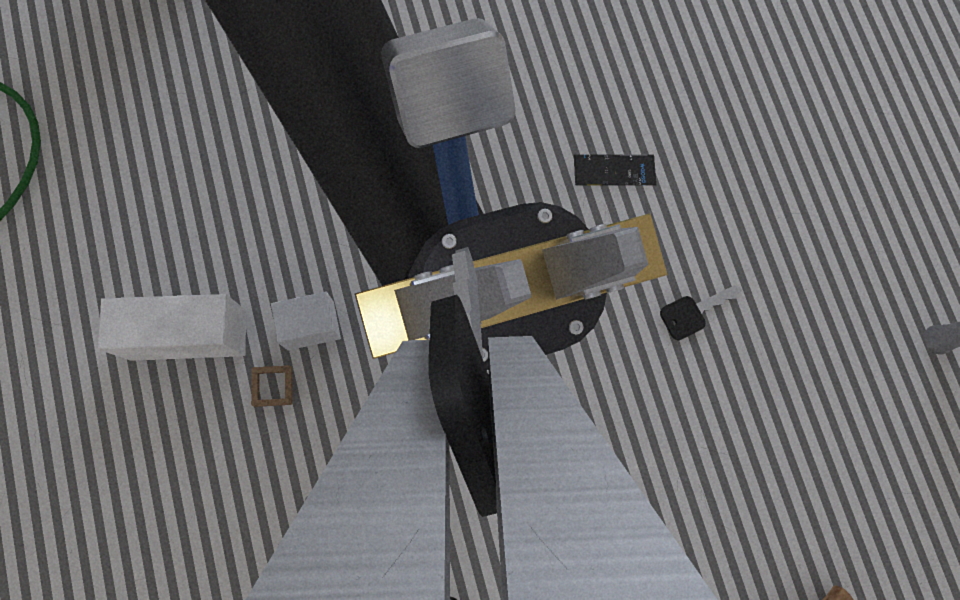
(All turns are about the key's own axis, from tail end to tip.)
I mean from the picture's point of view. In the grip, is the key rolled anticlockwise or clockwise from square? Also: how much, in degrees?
anticlockwise, 15 degrees
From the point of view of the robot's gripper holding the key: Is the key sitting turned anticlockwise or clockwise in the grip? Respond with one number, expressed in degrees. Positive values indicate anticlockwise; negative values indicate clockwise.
+15
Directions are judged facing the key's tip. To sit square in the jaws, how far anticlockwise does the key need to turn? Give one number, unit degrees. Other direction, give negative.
+15
